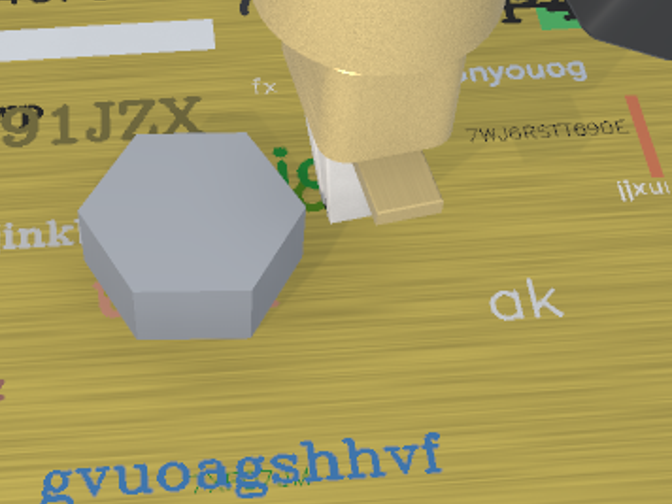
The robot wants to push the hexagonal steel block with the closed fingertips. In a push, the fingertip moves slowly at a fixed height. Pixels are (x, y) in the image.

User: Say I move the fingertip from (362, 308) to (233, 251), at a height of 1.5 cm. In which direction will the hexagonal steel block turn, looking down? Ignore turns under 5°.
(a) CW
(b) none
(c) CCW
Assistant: b
